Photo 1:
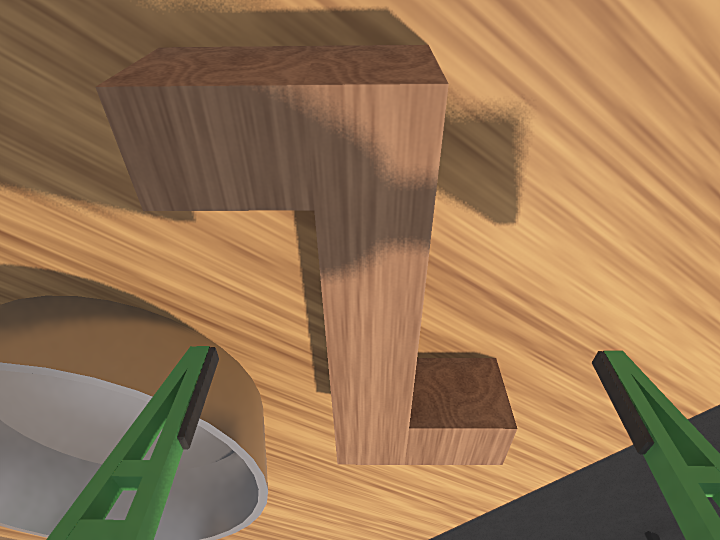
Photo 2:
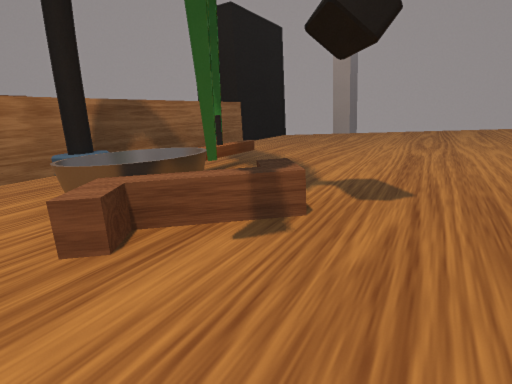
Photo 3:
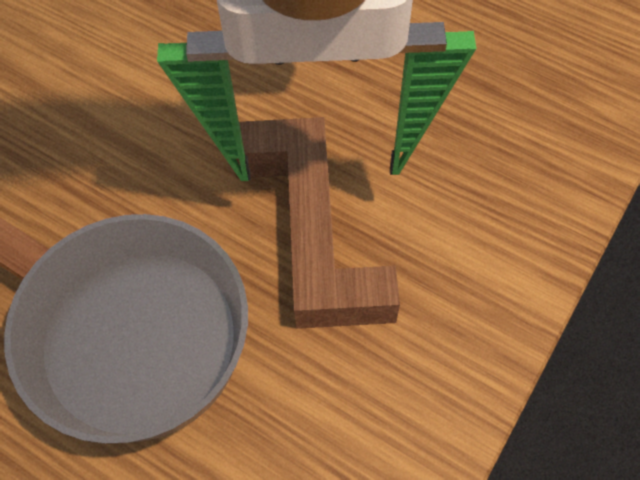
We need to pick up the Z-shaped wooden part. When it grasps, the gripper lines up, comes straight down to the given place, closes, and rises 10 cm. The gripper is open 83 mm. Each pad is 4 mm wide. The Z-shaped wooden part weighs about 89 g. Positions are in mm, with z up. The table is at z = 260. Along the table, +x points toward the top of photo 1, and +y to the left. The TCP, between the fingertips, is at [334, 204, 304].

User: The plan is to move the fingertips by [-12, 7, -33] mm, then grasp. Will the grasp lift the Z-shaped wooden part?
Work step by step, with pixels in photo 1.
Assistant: Open fingertips: [231, 291] and [508, 294]
Their height above the table: 11 mm
Way in: clear.
The fingers overlap it by 19 mm from their tips.
Width at the pads: 24 mm
Once gripped, the pads press on it head-on.
Weight: about 89 g
Center of mass: [371, 306], 2 mm horizontally from the middle of where it's gripped
The pads can hold that.
Answer: Yes
